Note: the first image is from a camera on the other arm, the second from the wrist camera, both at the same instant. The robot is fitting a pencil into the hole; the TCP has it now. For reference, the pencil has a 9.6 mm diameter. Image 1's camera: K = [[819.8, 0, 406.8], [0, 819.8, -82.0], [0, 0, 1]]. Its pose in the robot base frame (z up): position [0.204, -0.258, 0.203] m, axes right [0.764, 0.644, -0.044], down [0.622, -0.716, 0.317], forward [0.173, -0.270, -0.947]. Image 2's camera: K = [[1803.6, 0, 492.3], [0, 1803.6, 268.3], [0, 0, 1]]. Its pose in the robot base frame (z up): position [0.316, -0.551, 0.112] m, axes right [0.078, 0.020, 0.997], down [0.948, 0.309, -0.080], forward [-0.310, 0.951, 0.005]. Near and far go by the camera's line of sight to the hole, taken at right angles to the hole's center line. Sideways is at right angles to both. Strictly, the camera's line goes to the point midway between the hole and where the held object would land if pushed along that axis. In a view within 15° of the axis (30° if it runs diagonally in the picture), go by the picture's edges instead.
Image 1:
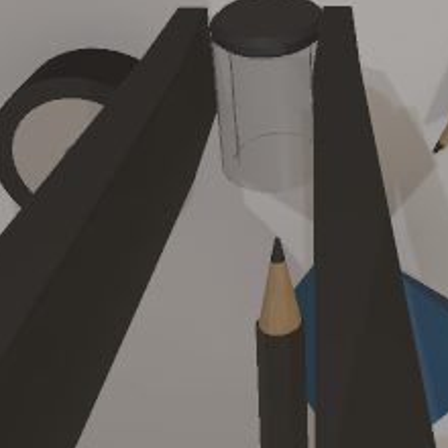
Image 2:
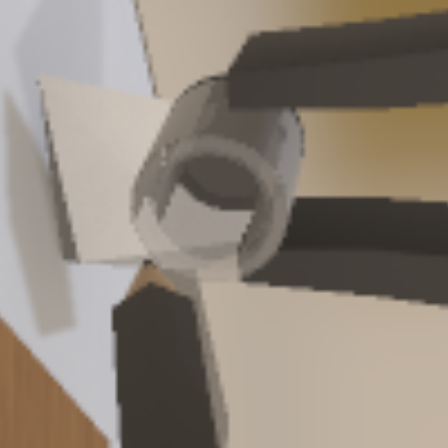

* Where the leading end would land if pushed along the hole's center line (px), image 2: (174, 199)
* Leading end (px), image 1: (277, 238)
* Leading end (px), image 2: (147, 262)
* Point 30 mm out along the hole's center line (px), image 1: (285, 292)
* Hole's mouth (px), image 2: (209, 211)

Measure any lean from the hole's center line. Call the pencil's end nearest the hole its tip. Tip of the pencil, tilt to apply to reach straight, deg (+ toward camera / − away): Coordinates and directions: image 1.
11°

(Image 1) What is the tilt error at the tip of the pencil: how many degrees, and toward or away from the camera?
11° away from the camera
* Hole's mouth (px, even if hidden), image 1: (277, 159)
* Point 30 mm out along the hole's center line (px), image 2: (174, 307)

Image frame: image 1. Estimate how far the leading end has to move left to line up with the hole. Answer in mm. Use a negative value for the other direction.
-1

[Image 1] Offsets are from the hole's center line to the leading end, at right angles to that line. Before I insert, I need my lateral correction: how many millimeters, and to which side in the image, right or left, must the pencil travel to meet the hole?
1 mm, right

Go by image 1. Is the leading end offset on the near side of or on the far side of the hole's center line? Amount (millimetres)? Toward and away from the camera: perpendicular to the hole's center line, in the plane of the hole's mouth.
Far side, 4 mm

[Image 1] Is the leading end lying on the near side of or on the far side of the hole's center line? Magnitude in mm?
Far side, 4 mm
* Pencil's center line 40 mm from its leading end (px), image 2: (166, 423)
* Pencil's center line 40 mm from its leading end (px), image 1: (283, 426)
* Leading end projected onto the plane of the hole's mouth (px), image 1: (271, 145)
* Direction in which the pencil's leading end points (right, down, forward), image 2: [-0.21, -0.37, 0.90]
